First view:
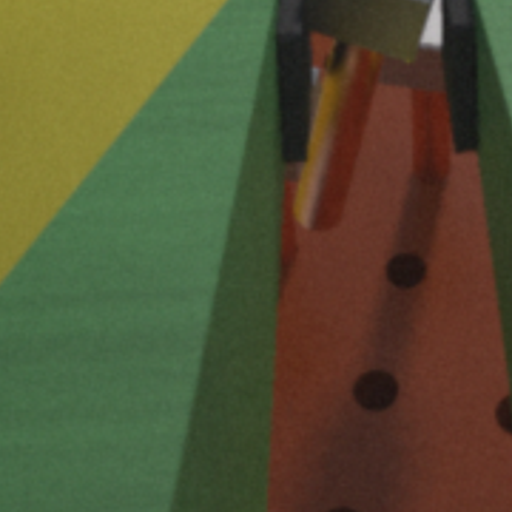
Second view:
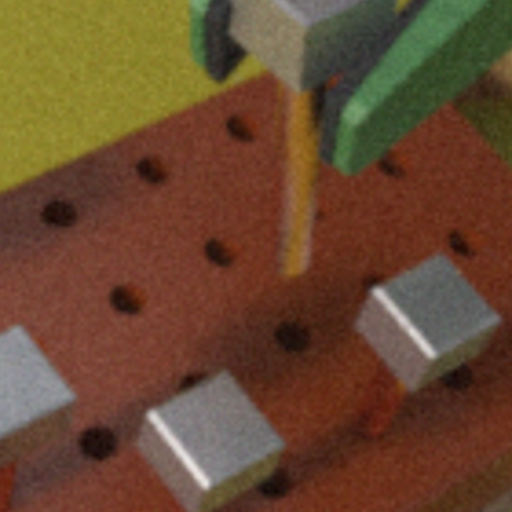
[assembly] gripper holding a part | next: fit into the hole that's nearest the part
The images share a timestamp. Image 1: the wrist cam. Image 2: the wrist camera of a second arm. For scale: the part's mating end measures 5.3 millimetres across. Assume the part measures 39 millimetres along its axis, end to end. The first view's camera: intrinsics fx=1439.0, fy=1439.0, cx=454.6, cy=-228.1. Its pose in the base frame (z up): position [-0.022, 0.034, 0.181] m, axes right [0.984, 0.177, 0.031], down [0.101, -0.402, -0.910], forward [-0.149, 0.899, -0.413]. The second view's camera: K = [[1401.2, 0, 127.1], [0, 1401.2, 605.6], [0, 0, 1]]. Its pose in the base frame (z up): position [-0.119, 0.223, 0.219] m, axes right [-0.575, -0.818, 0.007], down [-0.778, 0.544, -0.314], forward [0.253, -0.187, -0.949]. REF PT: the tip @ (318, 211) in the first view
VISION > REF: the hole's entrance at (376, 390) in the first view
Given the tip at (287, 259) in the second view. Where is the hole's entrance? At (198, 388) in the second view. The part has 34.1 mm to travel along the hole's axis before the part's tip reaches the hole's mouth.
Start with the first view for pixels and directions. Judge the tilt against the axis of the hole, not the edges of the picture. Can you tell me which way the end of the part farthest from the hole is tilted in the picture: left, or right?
Right

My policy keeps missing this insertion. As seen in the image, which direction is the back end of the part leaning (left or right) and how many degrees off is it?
Right, 12 degrees
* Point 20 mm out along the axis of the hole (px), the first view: (370, 287)
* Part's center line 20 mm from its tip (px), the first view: (350, 81)
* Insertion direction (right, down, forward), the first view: [0.00, 0.83, 0.56]
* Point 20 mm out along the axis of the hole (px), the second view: (227, 305)
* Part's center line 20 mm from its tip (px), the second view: (300, 124)
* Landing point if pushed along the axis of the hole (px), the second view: (227, 409)
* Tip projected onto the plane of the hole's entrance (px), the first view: (333, 395)
